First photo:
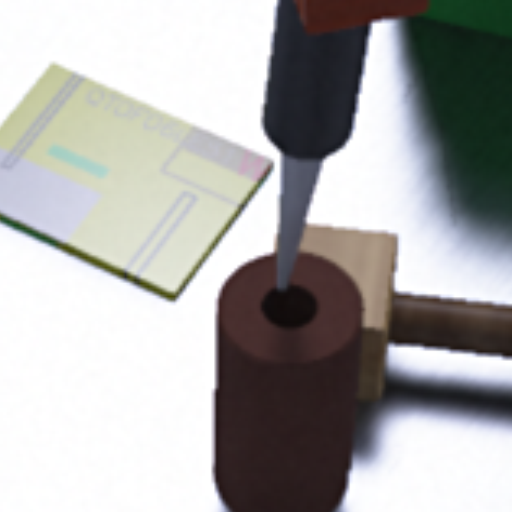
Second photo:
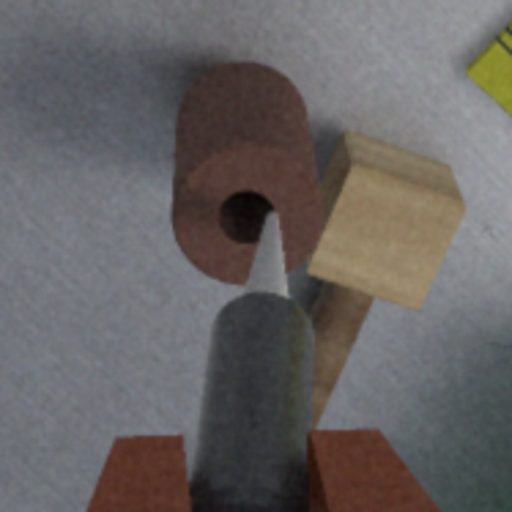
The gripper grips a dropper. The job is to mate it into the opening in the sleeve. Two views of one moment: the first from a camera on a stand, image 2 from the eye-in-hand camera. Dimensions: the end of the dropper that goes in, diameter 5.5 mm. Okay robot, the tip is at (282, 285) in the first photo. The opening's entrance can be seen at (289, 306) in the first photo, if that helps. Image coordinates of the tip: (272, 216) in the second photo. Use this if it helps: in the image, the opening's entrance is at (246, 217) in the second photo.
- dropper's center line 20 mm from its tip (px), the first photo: (299, 174)
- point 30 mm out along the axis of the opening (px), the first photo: (299, 122)
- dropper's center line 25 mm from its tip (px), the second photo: (263, 321)
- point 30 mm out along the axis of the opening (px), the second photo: (252, 333)
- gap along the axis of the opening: 0 mm
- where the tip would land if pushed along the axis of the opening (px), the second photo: (272, 215)
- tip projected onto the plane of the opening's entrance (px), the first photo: (282, 286)
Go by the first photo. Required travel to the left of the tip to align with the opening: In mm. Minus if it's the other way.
-1
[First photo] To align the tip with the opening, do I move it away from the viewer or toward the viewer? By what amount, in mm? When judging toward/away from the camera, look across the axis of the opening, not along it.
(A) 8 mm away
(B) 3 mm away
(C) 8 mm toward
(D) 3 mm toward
D
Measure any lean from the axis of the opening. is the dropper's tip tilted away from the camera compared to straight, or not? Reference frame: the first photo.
yes
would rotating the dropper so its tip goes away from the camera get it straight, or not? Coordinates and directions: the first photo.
no
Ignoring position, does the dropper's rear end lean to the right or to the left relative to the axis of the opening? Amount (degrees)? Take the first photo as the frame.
3.3° right
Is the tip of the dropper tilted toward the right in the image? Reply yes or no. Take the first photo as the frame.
no
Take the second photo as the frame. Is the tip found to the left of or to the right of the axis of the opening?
right
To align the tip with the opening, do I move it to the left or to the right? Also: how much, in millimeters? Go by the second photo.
3 mm left
